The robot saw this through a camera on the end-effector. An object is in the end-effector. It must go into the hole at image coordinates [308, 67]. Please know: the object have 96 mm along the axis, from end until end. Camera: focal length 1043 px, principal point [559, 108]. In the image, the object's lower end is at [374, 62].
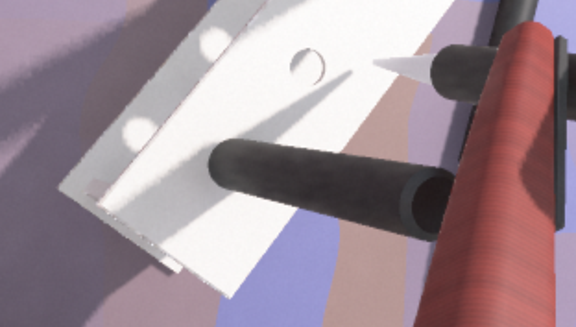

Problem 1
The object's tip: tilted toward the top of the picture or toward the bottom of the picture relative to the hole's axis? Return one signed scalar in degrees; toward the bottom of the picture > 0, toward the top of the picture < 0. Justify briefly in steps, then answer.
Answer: Tip at [374, 62]
50 mm back along its center line: [526, 81]
If it were straight, that would be at [539, 59]
The difference has a component of 21.4 px toward the bottom of the picture
At about 7.27 px/mm, that's 21.4 / 7.27 = 2.9 mm
Its back end leans asin(2.9 / 50) = 3° that way, so its tip points toward the top of the picture
=> -3
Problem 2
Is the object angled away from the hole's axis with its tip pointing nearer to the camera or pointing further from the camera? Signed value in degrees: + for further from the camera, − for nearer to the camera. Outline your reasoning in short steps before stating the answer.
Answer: Tip at [374, 62]
50 mm back along its center line: [526, 81]
If it were straight, that would be at [539, 59]
The difference has a component of 13.1 px nearer to the camera
At about 5.93 px/mm, that's 13.1 / 5.93 = 2.2 mm
Its back end leans asin(2.2 / 50) = 3° that way, so its tip points further from the camera
=> 3
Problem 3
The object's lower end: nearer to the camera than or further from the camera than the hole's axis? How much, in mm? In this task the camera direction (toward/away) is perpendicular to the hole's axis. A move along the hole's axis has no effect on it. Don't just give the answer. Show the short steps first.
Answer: Tip at [374, 62], hole at [308, 67]
Gap along the axis ≈ 3.9 mm
Pushed straight in, it lands at [364, 62]
Its miss has a component of 56.9 px further from the camera
Scale that way ≈ 5.26 px/mm
Offset = 56.9 / 5.26 = 10.8 mm
=> 10.8 mm further
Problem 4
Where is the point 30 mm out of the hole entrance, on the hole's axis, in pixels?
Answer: [388, 66]
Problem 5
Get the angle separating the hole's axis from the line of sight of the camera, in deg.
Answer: 23
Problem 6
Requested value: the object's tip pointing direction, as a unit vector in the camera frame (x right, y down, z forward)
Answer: [-0.56, -0.09, 0.82]
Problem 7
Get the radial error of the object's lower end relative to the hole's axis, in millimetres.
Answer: 10.8
